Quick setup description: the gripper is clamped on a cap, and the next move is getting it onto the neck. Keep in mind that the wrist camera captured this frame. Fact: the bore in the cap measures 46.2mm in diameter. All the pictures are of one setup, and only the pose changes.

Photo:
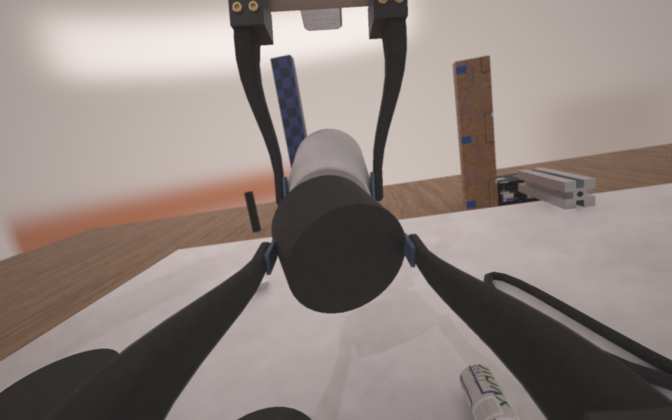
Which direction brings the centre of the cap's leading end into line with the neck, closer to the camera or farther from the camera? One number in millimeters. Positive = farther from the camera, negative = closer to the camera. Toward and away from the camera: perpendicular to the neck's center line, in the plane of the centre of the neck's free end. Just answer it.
0.3
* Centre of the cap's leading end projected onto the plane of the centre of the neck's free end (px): (324, 207)

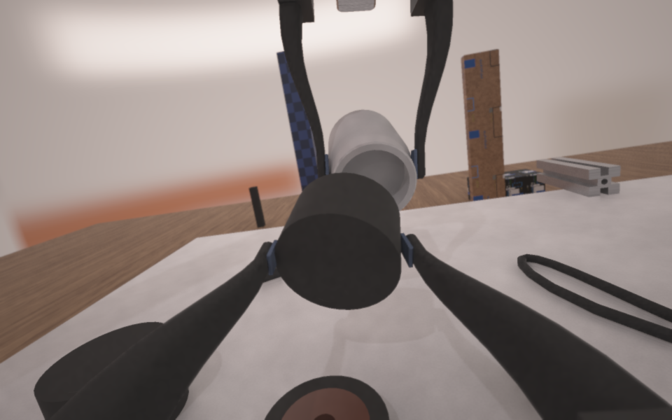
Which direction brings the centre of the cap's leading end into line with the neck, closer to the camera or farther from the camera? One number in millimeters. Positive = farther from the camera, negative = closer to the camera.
-4.7
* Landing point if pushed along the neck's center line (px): (344, 198)

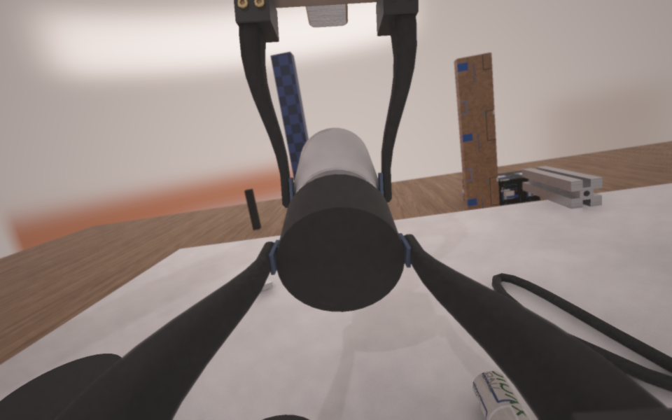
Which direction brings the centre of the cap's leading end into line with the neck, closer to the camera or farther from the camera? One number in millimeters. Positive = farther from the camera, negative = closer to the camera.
0.0
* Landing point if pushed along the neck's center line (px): (337, 209)

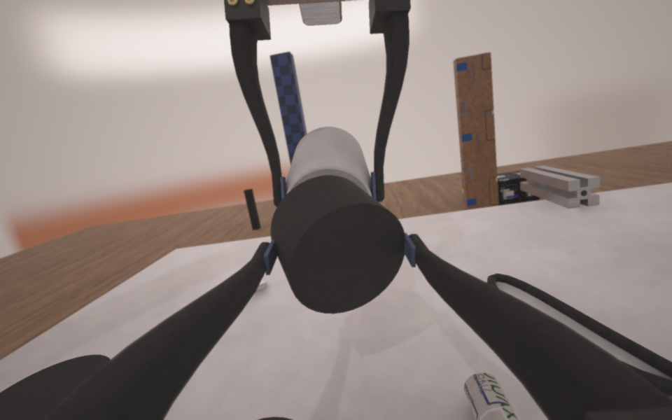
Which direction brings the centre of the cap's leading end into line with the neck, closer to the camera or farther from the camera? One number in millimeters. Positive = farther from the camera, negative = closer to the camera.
-1.6
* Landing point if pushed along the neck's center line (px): (323, 211)

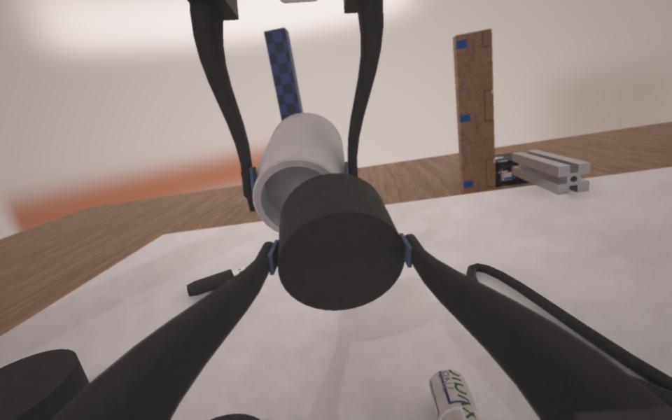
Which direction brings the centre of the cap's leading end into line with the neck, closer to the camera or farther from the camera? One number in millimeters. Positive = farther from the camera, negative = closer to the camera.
-3.7
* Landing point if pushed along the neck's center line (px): (332, 209)

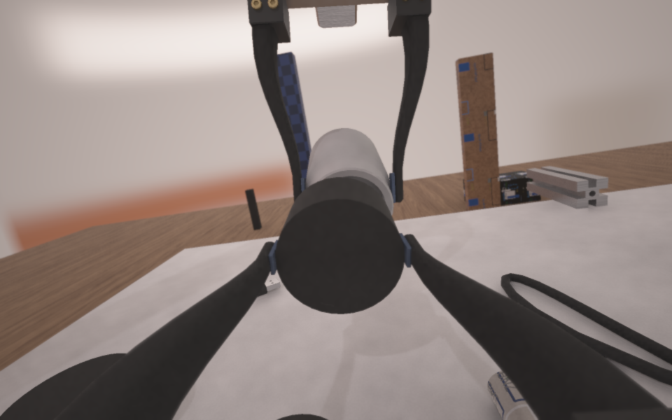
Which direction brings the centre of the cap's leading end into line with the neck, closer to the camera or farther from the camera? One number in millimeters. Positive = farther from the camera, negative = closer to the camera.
-1.6
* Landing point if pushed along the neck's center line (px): (338, 213)

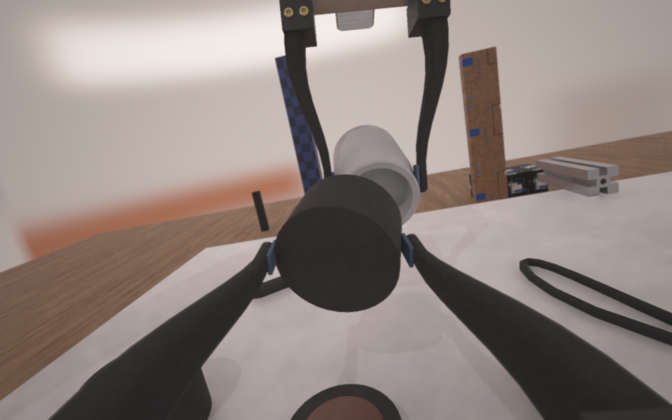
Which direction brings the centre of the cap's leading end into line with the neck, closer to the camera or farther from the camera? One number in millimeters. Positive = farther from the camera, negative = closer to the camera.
5.5
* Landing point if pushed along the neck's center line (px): (345, 197)
